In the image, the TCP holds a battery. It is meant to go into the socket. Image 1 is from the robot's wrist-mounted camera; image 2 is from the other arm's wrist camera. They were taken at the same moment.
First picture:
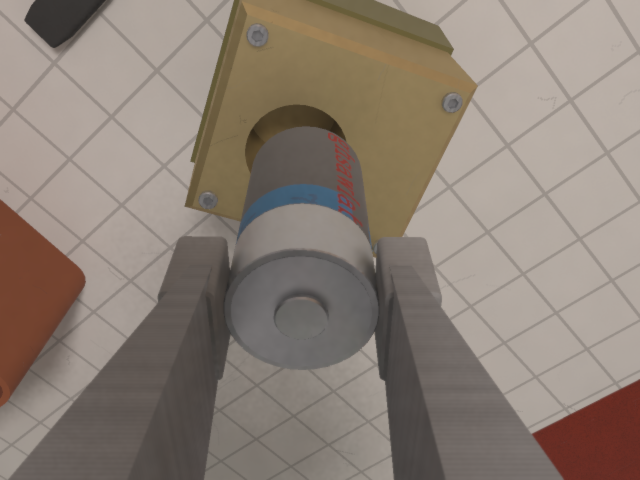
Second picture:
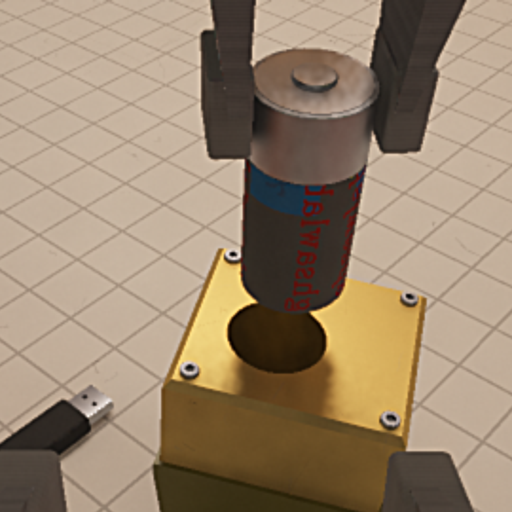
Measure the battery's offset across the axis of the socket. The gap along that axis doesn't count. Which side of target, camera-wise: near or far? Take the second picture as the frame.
Far.

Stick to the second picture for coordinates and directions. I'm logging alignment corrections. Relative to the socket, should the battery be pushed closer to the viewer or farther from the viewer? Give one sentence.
It should be pushed closer to the viewer.

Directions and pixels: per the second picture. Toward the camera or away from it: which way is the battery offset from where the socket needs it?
Away

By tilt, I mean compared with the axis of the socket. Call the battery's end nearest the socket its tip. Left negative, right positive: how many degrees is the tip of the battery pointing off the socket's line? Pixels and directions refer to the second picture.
4°

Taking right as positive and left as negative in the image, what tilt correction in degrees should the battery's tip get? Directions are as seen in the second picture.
-4°

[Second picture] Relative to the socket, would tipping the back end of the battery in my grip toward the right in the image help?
Yes

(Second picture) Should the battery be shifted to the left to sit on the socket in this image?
Yes
